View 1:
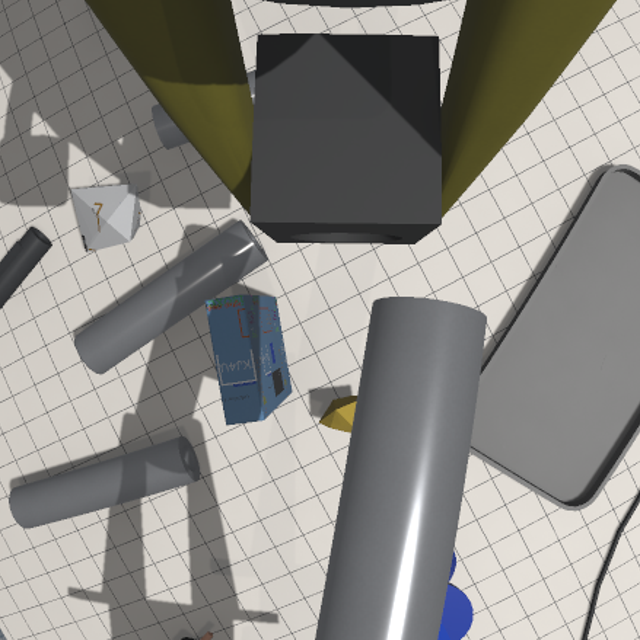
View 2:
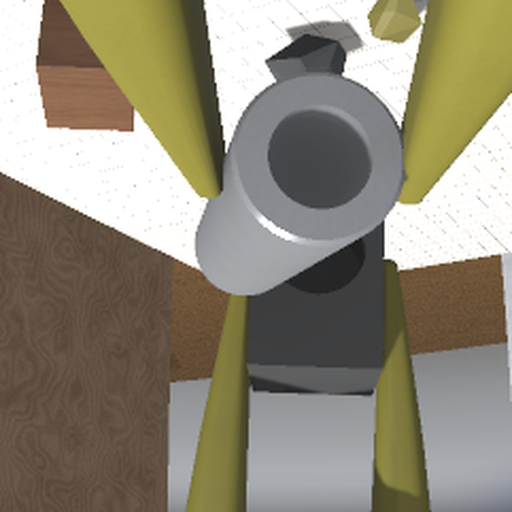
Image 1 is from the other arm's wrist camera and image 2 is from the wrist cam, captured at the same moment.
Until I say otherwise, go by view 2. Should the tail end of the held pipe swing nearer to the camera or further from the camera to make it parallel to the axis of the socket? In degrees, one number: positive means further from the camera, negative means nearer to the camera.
13
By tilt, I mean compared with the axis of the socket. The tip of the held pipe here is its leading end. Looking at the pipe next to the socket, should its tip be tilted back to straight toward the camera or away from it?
Its tip should be tilted back toward the camera.
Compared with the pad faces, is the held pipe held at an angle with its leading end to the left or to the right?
Left
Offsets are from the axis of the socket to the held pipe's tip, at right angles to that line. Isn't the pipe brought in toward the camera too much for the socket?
Yes
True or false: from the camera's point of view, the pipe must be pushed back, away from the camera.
True
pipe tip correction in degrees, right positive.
8
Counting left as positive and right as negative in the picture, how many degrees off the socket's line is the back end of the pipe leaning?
-8°
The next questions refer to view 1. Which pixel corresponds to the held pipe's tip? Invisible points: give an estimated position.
(429, 311)
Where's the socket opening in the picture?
(346, 238)
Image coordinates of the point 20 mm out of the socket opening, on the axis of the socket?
(345, 324)
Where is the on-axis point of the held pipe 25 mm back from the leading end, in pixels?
(413, 422)
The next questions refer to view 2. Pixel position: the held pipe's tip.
(245, 245)
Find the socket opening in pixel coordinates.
(318, 247)
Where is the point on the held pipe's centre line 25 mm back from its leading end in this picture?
(255, 232)
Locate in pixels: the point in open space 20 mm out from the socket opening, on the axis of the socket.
(320, 221)
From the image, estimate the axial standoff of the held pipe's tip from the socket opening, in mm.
16.8 mm
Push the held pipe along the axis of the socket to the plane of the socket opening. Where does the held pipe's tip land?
(248, 265)
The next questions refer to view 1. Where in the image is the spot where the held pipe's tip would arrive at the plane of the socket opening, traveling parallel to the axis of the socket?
(430, 236)
